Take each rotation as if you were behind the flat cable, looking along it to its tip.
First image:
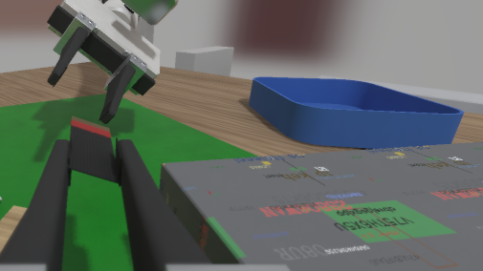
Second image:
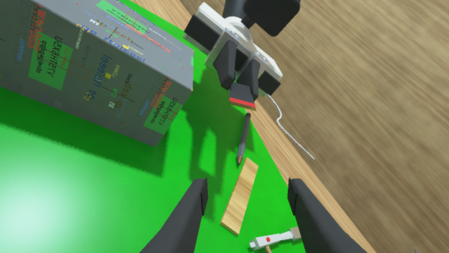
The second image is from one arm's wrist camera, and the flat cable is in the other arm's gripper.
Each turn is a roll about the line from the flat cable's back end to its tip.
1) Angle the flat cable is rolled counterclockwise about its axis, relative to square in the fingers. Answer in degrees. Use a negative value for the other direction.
-20
